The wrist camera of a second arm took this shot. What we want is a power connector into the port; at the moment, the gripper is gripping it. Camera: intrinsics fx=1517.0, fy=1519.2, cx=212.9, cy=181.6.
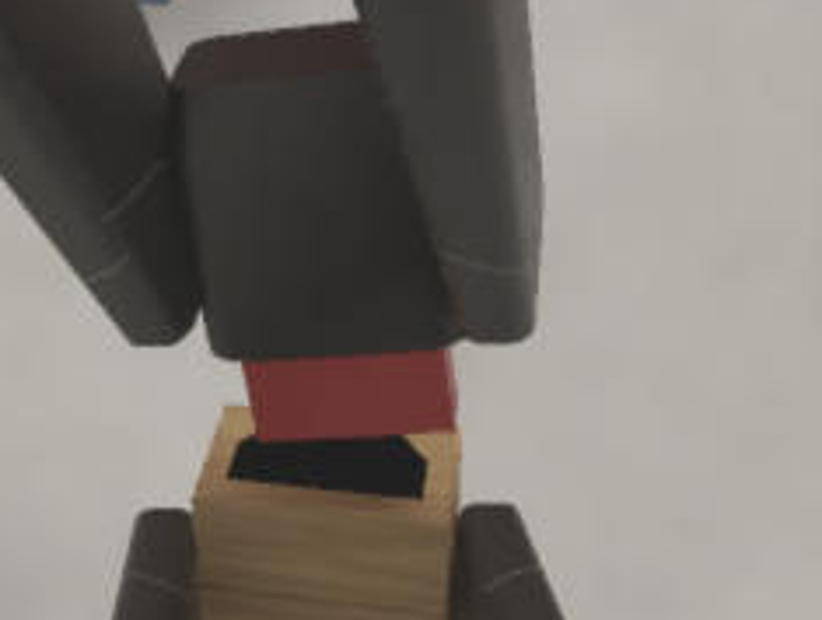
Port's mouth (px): (330, 458)
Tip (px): (360, 409)
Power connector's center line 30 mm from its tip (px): (304, 103)
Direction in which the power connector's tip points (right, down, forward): [0.19, 0.89, 0.42]
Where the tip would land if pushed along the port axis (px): (360, 478)
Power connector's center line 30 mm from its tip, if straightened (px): (360, 103)
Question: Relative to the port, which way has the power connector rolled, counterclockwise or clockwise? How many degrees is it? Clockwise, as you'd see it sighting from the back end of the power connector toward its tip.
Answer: Counterclockwise, 2.2°
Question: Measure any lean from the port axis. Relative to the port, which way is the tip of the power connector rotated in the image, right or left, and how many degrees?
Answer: Right, 8.7 degrees
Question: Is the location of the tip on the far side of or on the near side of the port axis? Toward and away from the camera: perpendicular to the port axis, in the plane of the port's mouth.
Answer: Near side
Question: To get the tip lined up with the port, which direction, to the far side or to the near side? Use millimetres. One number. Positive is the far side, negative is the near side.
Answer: 2.9
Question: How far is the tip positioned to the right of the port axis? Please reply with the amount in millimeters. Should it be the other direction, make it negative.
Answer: 2.8
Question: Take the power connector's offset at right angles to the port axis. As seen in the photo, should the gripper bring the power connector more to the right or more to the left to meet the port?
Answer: It should bring it more to the left.
